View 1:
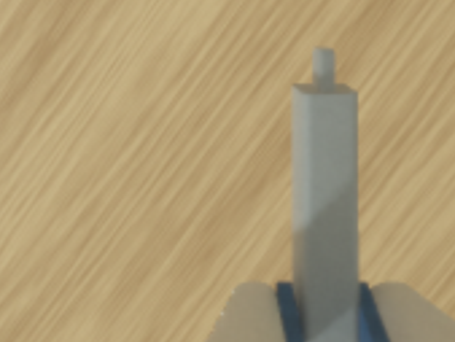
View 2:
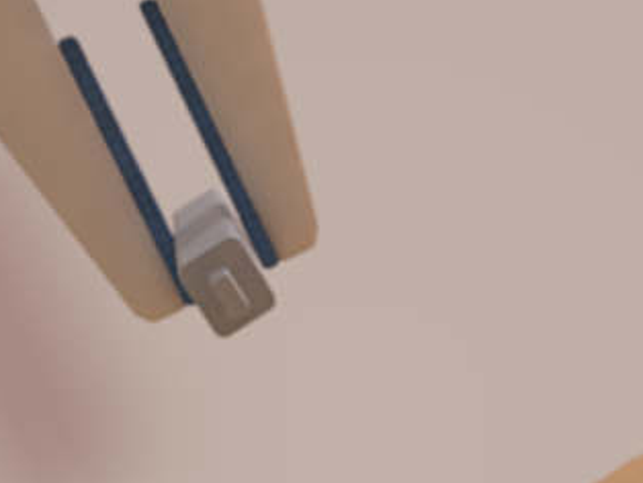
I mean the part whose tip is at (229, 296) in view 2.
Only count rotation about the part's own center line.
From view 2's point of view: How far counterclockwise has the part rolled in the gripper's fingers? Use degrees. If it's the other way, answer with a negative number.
7
